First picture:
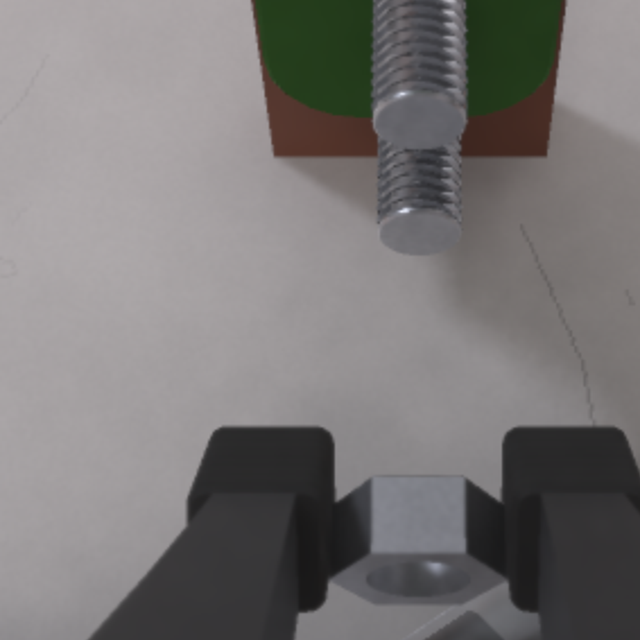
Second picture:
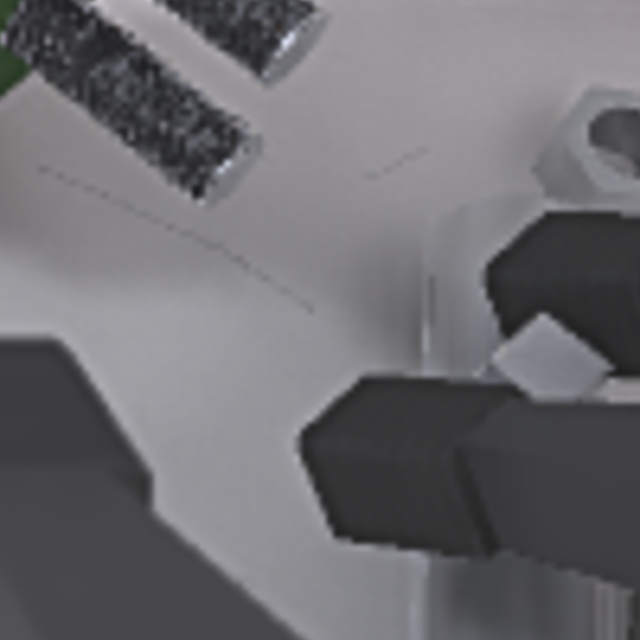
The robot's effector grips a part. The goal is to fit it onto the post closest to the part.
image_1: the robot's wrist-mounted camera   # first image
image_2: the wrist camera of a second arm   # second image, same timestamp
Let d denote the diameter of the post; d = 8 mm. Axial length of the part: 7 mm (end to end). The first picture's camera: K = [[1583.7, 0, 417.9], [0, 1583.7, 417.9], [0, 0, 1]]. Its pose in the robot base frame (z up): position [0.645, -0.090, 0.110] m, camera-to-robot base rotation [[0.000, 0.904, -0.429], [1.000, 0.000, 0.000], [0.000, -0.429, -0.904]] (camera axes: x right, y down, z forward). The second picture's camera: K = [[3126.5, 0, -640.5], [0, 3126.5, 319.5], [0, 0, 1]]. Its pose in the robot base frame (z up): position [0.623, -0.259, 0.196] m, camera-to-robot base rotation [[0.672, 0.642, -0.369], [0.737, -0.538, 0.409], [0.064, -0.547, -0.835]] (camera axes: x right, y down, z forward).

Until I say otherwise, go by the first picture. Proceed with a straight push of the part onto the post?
Yes. It's lined up and straight, so push it straight on.
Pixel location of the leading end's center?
x=418, y=503
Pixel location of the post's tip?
x=419, y=235
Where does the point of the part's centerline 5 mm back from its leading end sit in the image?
x=418, y=559
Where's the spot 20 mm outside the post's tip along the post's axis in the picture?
x=419, y=434
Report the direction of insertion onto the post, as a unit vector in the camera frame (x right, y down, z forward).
[0.00, -0.90, 0.43]
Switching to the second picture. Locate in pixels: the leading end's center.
x=485, y=378
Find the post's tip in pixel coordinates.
x=234, y=175
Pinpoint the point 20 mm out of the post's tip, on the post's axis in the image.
x=423, y=326
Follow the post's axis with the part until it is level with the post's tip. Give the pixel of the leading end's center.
x=234, y=175
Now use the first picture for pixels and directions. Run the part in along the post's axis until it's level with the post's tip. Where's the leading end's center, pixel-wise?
x=418, y=235
